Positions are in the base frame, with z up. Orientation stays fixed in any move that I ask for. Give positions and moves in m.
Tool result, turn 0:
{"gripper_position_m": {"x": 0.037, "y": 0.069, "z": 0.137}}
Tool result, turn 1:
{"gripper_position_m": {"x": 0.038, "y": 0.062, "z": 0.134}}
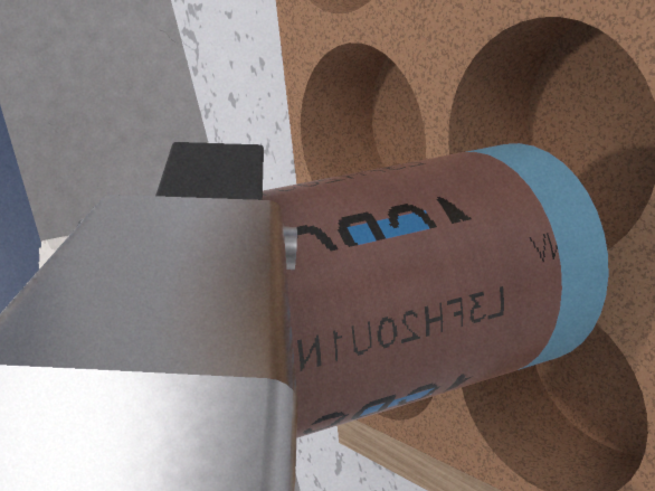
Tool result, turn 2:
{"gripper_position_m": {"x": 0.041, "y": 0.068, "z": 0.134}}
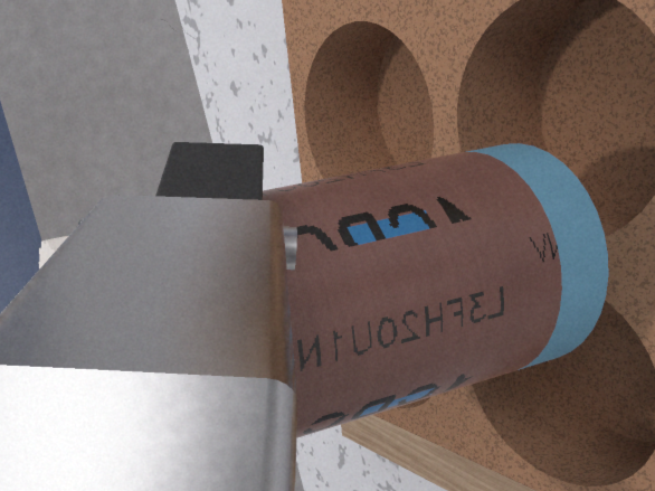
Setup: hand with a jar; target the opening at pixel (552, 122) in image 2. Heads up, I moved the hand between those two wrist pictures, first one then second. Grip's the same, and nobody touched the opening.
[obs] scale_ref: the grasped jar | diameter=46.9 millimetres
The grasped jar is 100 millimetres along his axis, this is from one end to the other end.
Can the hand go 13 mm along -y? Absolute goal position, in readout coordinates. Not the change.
{"x": 0.041, "y": 0.055, "z": 0.134}
